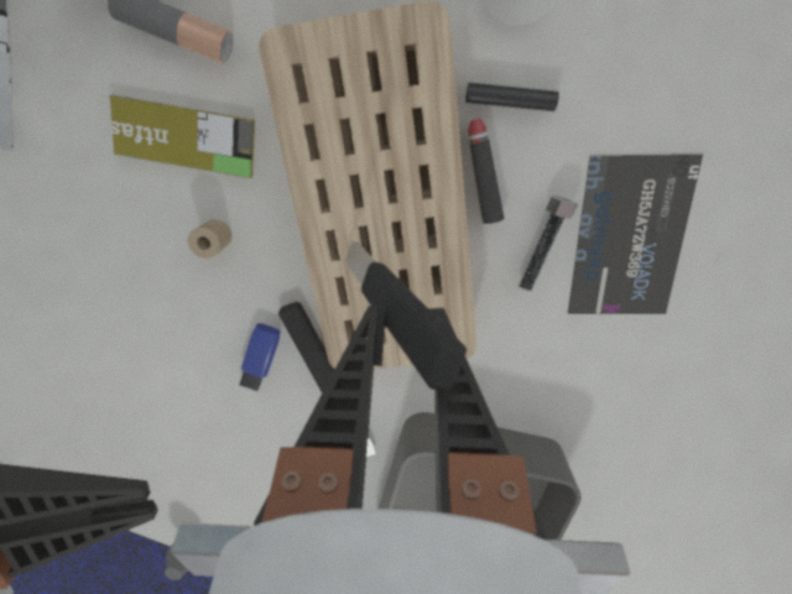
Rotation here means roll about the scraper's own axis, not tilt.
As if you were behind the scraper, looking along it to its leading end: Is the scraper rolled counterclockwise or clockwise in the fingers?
clockwise
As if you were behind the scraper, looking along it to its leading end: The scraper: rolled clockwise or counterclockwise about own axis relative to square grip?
clockwise
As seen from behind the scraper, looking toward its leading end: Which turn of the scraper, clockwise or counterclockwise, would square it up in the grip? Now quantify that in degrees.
counterclockwise, 20 deg
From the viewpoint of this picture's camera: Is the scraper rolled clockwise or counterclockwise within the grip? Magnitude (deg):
clockwise, 20 deg
